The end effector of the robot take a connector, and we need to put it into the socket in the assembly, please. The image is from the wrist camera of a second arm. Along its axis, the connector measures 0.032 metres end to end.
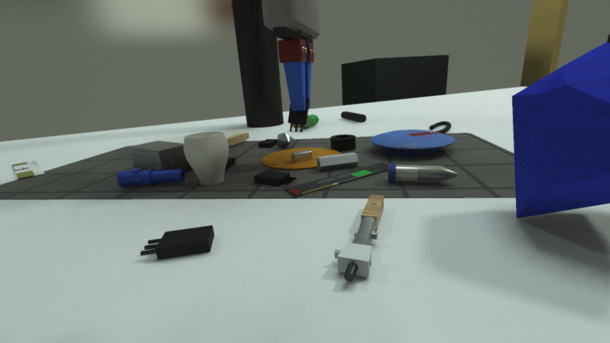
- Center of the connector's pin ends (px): (295, 131)
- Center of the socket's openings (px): (301, 151)
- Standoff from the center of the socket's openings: 20 mm
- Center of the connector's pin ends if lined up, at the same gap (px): (299, 131)
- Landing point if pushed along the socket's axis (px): (297, 152)
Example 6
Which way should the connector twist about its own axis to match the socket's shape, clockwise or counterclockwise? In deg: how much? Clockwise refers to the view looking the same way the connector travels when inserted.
Unclear from this view: probably between 25.0° counterclockwise and 63.0° counterclockwise. I'd look again from closer, or from another side.
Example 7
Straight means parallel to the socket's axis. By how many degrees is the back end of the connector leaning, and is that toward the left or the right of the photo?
12.4°, toward the right.
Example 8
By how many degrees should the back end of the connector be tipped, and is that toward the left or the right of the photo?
12.4°, toward the left.
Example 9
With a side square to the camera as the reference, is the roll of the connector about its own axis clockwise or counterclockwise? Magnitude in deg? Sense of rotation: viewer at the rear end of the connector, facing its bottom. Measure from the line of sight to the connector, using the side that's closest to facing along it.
Hard to tell from this view: probably between 32.0° clockwise and 5.0° counterclockwise. I'd look again from closer, or from another side.
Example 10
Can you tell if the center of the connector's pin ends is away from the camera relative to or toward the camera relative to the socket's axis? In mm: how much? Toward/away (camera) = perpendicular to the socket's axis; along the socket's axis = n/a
Unclear from this view: probably between 8 mm toward and 10 mm away. A closer look or another angle would help.
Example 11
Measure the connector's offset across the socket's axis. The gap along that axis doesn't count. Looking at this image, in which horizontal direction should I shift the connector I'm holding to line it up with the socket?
To the right.
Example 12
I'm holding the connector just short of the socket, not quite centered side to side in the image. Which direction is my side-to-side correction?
Rightward.
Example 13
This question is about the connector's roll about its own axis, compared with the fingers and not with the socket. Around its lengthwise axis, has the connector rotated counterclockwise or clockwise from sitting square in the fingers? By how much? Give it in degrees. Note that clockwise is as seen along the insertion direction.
Unclear from this view: probably between 25.0° clockwise and 12.0° counterclockwise. A closer look or another angle would help.
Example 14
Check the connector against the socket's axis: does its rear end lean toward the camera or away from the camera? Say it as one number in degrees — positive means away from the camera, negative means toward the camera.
17.6
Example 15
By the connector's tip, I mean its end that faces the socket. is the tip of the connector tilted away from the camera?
no
